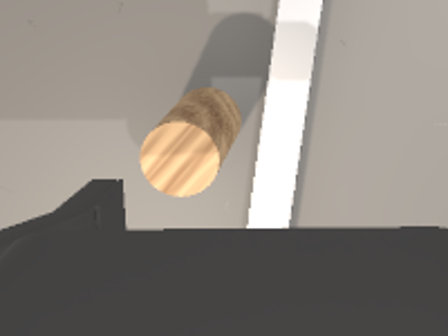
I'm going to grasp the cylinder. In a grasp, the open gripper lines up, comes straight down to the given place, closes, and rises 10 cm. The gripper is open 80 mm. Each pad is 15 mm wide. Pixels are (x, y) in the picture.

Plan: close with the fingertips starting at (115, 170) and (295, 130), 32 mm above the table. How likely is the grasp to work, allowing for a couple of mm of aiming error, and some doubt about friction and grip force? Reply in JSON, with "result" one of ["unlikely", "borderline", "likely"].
{"result": "likely"}
